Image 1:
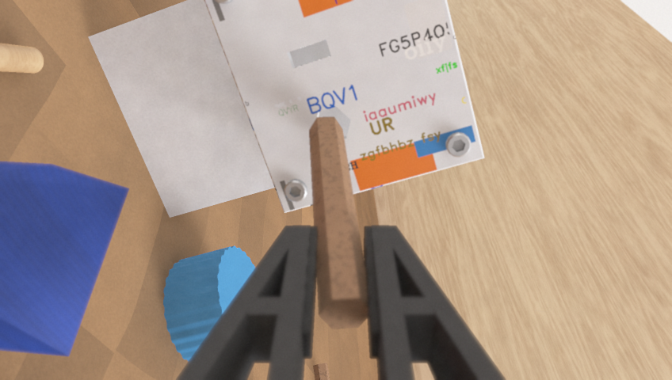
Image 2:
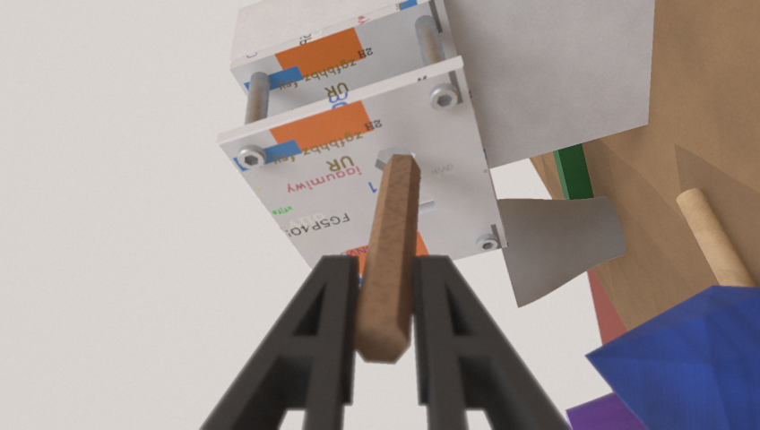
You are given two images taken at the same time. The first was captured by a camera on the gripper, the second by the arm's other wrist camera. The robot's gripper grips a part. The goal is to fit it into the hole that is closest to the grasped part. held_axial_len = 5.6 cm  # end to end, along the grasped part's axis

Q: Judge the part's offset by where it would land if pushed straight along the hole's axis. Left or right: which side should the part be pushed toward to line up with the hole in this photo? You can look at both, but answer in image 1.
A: right
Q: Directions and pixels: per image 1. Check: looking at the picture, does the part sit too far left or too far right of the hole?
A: Too far left
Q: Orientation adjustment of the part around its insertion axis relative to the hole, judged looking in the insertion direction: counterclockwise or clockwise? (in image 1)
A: counterclockwise
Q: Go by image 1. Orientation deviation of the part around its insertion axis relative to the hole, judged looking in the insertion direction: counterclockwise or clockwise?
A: clockwise
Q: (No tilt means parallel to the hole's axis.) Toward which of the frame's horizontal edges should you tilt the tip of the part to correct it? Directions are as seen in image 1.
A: Toward the bottom edge
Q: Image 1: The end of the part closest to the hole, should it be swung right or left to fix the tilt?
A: It should be swung right.
